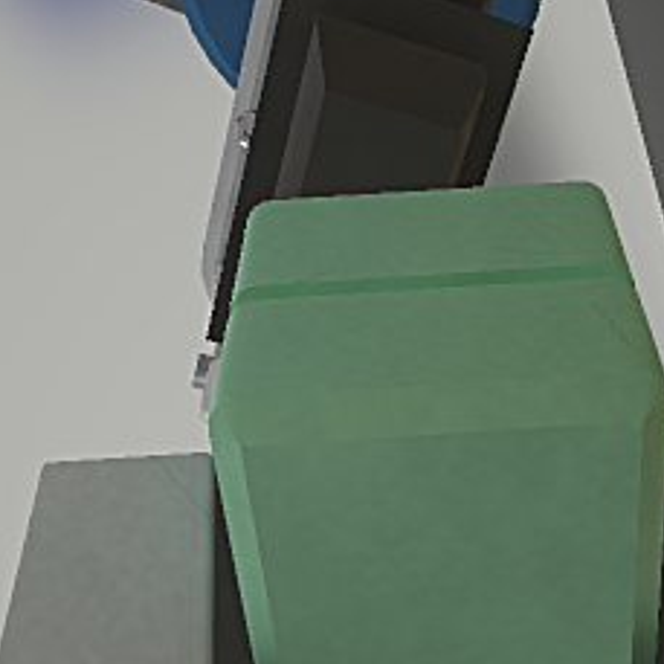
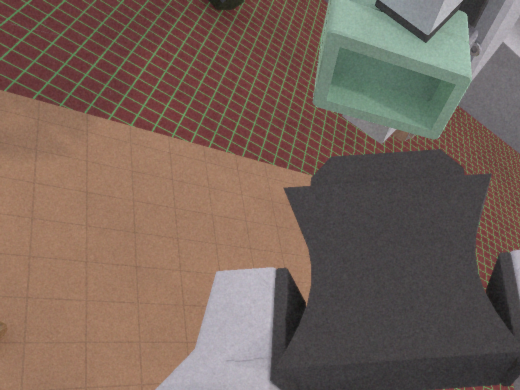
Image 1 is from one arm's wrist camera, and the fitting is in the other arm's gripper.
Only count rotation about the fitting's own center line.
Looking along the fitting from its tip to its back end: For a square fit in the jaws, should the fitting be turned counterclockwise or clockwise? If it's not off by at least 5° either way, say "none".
none

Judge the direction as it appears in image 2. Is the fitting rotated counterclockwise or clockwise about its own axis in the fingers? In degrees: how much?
0°
